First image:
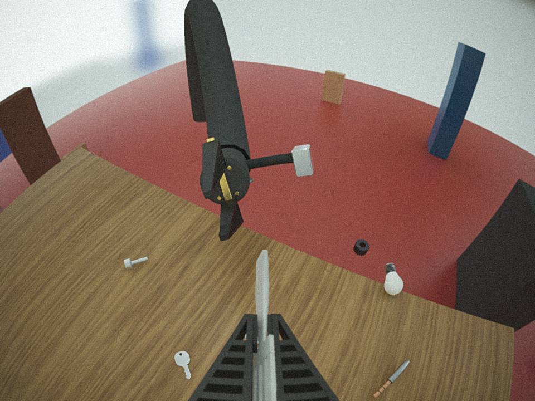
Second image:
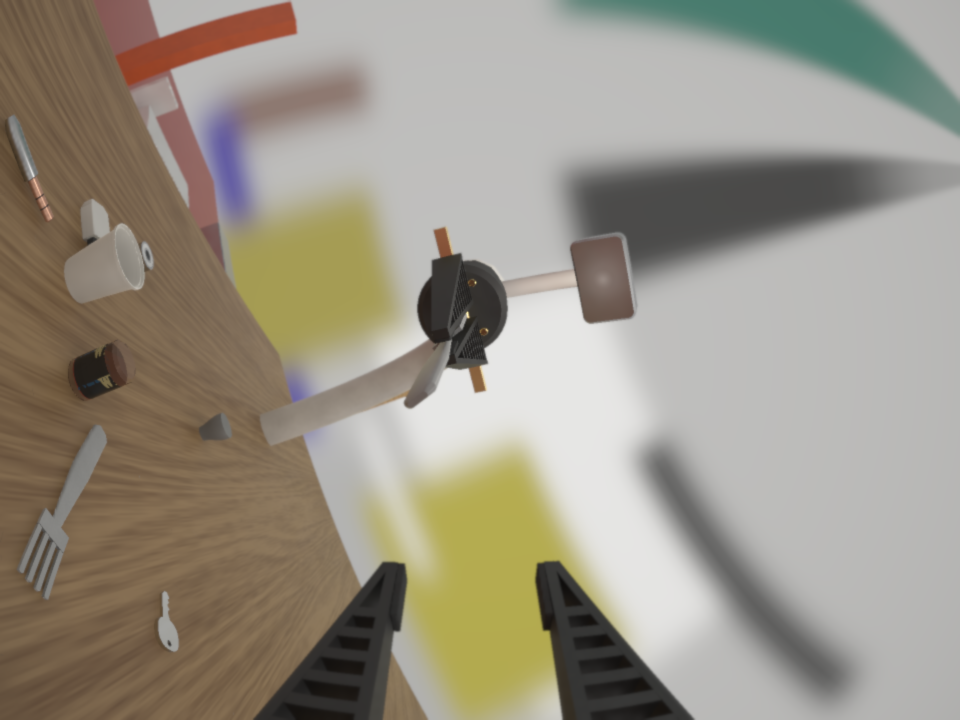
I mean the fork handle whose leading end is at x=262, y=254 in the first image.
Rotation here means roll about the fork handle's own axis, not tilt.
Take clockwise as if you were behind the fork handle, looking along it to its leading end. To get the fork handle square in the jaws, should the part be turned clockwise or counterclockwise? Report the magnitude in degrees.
counterclockwise, 25.3°

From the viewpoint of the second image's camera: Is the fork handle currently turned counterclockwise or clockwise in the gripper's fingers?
counterclockwise

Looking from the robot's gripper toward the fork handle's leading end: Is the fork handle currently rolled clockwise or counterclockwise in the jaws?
clockwise
